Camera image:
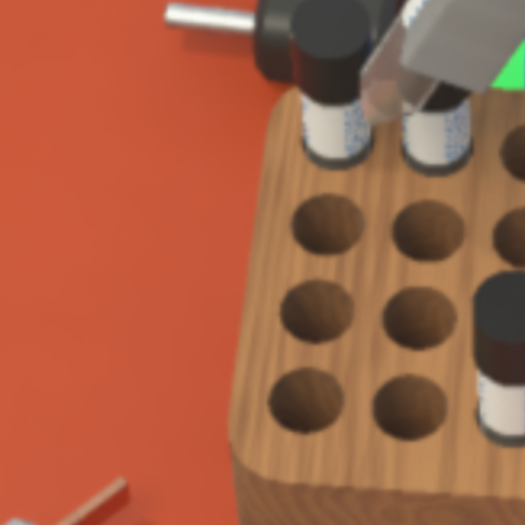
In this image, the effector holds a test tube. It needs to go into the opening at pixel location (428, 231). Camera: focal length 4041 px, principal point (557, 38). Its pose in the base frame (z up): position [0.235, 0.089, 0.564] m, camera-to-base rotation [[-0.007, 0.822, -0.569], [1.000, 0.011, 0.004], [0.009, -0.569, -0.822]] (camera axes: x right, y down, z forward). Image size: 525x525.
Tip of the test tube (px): (372, 117)
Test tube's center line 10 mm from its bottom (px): (395, 83)
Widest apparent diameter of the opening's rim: 74 px
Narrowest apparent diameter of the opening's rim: 63 px
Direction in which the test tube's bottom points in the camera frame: [-0.37, 0.50, 0.78]
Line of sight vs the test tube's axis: 36°
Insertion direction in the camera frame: [-0.01, 0.57, 0.82]
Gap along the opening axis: 30.6 mm
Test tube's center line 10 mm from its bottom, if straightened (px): (370, 78)

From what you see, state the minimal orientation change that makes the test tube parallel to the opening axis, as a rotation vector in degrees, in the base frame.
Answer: [21, -2, 0]

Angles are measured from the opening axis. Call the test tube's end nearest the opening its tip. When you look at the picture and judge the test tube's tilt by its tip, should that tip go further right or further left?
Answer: The tip should go further right.

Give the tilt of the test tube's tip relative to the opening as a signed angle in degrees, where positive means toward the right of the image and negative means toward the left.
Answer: -21°

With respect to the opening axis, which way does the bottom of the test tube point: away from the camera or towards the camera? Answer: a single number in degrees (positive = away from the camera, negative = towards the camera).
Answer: 3

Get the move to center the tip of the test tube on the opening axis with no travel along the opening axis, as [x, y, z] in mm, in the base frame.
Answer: [0.2, 7.6, 0.0]

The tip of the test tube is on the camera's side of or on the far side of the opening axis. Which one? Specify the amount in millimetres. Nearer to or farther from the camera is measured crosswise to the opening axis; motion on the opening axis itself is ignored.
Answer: 0.7 mm to the far side

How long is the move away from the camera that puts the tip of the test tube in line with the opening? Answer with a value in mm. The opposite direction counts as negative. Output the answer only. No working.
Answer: -0.7
